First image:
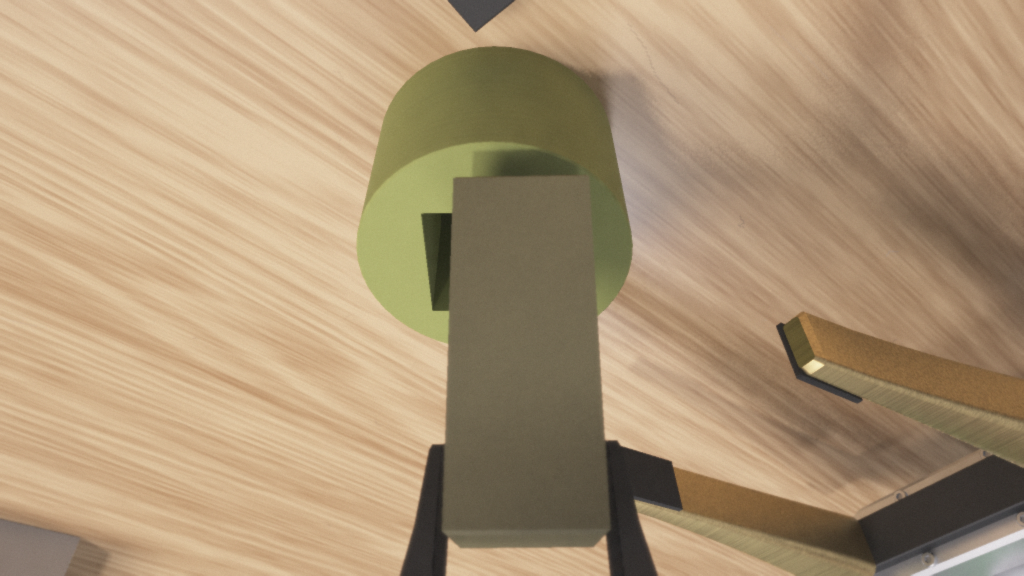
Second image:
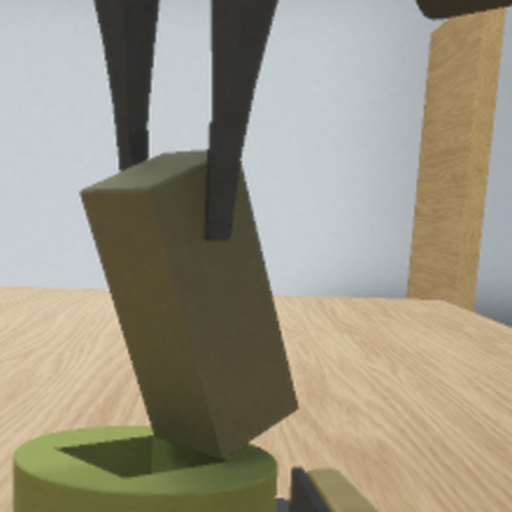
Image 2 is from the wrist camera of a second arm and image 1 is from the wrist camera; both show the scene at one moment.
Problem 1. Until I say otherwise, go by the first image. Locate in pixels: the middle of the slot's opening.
[492, 264]

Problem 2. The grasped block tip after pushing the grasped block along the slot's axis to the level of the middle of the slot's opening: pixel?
[521, 190]

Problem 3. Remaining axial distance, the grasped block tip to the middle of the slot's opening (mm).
6.4 mm

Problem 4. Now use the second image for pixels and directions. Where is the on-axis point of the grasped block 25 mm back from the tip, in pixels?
[200, 331]

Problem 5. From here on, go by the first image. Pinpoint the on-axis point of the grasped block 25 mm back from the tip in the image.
[523, 324]

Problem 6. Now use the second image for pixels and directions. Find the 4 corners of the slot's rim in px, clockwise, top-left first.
[53, 448], [152, 435], [229, 461], [124, 478]

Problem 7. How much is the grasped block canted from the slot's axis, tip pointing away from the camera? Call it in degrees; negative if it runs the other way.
+14

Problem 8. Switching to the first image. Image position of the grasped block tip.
[521, 209]

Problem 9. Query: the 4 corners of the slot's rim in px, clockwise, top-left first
[420, 213], [560, 211], [555, 309], [432, 310]

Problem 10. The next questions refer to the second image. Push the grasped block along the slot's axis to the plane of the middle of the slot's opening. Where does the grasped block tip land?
[224, 450]

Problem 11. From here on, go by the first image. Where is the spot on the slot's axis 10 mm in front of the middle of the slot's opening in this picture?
[491, 295]

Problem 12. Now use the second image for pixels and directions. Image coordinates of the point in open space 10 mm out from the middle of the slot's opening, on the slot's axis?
[141, 413]

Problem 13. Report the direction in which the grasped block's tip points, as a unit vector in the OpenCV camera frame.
[0.29, 0.87, 0.40]

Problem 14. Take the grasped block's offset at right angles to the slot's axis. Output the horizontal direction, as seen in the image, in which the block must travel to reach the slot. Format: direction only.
left

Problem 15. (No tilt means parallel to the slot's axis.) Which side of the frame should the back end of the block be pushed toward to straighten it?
Right

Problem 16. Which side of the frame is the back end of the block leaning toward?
Left

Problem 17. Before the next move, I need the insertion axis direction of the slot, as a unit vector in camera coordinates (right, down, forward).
[-0.02, 0.98, 0.22]

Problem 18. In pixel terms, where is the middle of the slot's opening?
[139, 454]

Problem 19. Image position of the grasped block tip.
[225, 425]

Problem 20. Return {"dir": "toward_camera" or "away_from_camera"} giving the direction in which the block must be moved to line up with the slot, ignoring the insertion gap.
{"dir": "toward_camera"}

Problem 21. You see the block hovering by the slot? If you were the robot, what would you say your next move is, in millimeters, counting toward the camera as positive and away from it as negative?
+8.0 mm
